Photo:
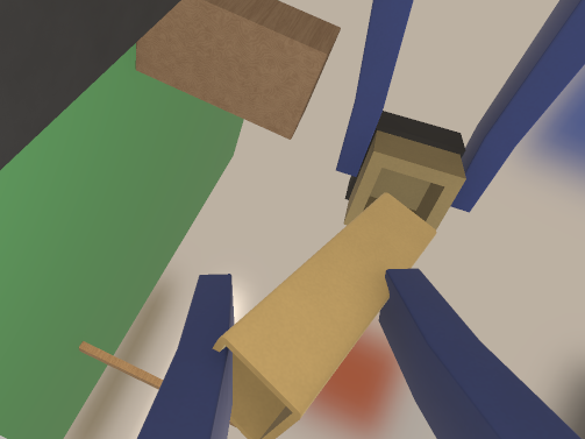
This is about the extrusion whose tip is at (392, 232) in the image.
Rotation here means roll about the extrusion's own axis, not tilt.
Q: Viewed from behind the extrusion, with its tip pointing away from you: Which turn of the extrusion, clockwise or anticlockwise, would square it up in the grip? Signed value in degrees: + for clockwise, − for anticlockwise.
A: -29

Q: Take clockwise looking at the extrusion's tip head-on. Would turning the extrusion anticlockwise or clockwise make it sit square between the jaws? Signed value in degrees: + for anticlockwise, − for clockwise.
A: -29

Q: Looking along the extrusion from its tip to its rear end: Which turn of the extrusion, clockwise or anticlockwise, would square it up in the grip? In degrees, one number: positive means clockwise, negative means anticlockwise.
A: 29

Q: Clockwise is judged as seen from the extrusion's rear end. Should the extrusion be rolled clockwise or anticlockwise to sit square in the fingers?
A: anticlockwise
